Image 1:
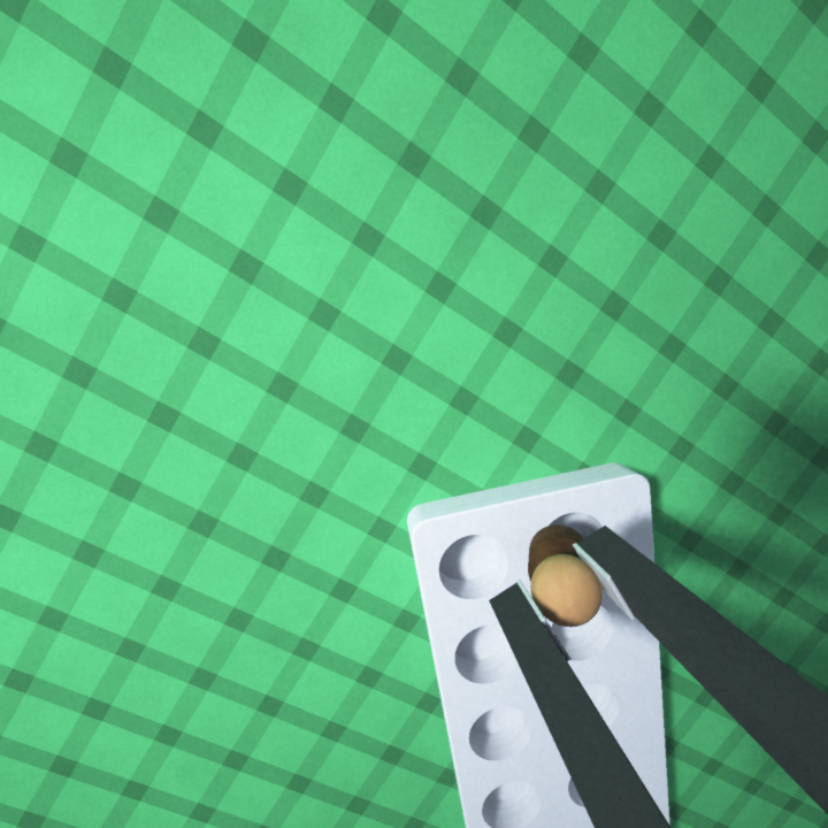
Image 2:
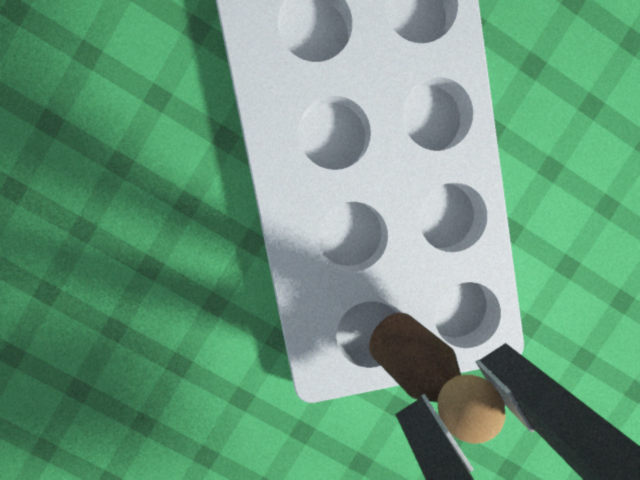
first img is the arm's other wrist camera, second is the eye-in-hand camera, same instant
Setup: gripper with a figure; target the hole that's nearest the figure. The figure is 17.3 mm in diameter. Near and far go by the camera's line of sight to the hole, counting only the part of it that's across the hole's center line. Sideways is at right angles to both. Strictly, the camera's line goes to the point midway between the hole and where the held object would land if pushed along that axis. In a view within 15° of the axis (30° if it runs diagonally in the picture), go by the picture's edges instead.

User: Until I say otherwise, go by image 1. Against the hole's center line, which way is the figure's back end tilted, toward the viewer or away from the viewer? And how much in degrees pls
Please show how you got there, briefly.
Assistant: Leading end at (558, 553)
30 mm back along its center line: (564, 585)
If it were straight, that would be at (614, 617)
The difference has a component of 46.2 px toward the viewer
At about 3.6 px/mm, that's 46.2 / 3.6 = 12.8 mm
Its back end leans asin(12.8 / 30) = 25° that way, so its leading end points away from the viewer
Answer: 25° toward

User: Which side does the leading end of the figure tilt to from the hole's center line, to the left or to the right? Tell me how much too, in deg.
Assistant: 7° right
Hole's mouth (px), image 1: (572, 544)
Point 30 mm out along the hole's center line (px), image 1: (629, 603)
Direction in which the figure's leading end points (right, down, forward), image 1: [0.27, 0.04, 0.96]
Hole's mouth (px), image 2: (370, 334)
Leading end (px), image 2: (392, 337)
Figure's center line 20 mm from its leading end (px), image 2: (435, 375)
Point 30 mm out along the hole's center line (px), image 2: (391, 375)
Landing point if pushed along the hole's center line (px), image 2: (389, 333)
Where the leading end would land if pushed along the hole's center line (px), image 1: (553, 547)
